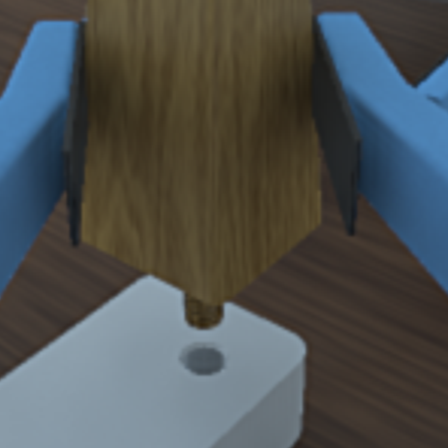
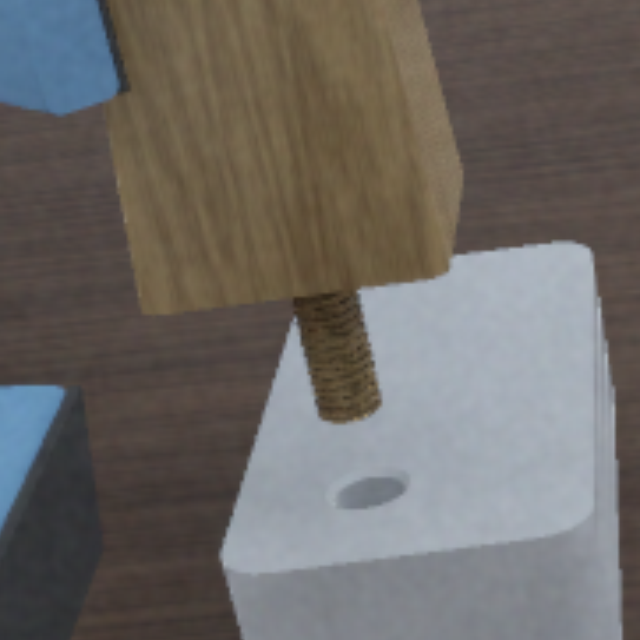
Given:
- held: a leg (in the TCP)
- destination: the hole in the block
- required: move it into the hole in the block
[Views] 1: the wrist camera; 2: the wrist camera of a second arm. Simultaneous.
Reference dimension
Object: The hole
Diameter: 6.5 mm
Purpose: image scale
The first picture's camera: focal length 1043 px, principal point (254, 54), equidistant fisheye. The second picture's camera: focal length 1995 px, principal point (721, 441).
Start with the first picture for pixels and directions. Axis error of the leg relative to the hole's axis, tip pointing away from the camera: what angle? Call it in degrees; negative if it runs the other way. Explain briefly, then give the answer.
If it were straight, the leg would be seen about 50° from end-on
It's seen about 50° from end-on
Its rear end leans 50 - 50 = 0°
So: 0

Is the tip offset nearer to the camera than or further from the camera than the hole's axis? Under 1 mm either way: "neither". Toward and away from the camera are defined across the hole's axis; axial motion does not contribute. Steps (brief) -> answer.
The first picture: tip at (203, 318), hole at (204, 358)
The second picture: tip at (350, 409), hole at (368, 487)
Let g be the gap along the axis, d the offset away from the first picture's camera, and s the offset to the right in the first picture
s ≈ 0.0 mm
In the first picture it looks 6.0 mm out along the axis: 0.74 g + 0.68 d = 6.0
In the second picture it looks 7.2 mm out along the axis: 0.89 g - 0.41 d - 0.21 s = 7.2
Solving: g = 8.1 mm, d = 0.0 mm
So: neither

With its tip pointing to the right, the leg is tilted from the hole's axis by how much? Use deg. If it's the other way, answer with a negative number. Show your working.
Tip at (203, 318)
50 mm back along its center line: (199, 10)
If it were straight, that would be at (199, 10)
The difference has a component of 0.0 px to the left
At about 7.97 px/mm, that's 0.0 / 7.97 = 0.0 mm
Its rear end leans asin(0.0 / 50) = 0° that way
So: 0
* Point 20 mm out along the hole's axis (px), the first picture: (202, 255)
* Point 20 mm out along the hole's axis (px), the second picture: (323, 289)
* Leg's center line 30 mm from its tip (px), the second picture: (277, 89)
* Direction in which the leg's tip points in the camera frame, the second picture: [0.11, 0.88, 0.47]
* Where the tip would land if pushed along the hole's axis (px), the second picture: (368, 487)
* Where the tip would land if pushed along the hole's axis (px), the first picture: (204, 358)

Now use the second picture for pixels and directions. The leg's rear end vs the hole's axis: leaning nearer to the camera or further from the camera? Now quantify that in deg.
0°
